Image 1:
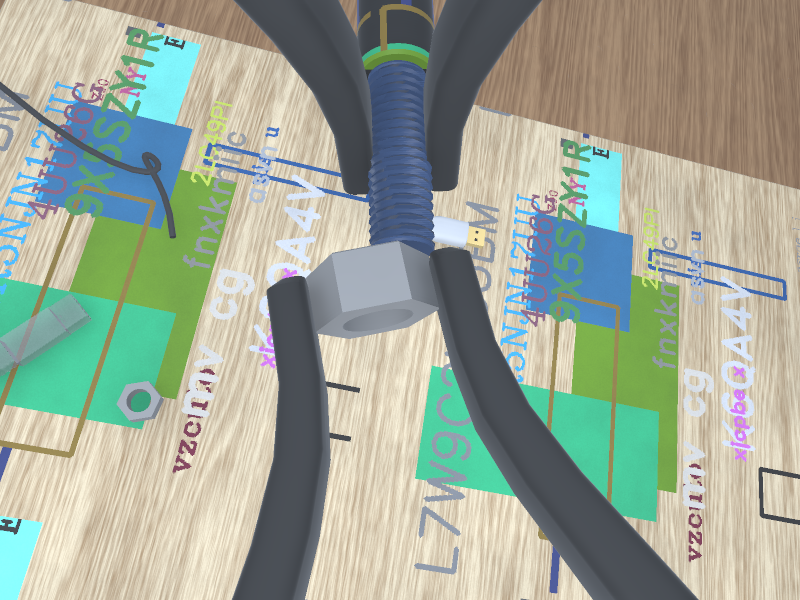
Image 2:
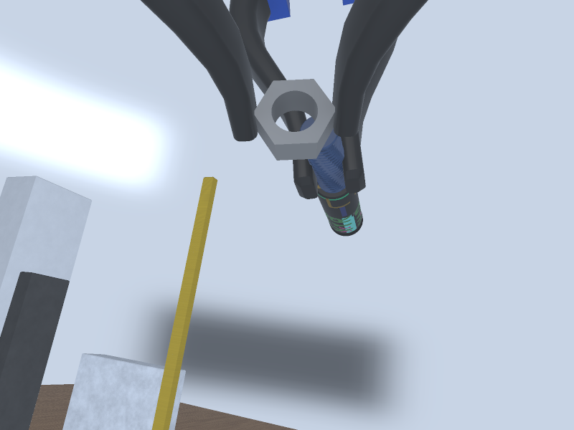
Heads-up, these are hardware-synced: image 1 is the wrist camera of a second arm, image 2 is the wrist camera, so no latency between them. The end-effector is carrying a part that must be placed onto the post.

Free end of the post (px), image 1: (402, 251)
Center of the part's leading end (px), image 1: (366, 265)
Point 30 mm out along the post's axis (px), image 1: (407, 422)
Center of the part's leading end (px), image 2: (295, 129)
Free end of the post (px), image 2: (318, 131)
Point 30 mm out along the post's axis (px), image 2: (298, 68)
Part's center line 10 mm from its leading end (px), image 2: (294, 111)
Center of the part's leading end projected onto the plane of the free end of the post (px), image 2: (297, 133)
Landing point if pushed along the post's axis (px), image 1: (366, 252)

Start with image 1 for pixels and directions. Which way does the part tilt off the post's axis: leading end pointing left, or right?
Left
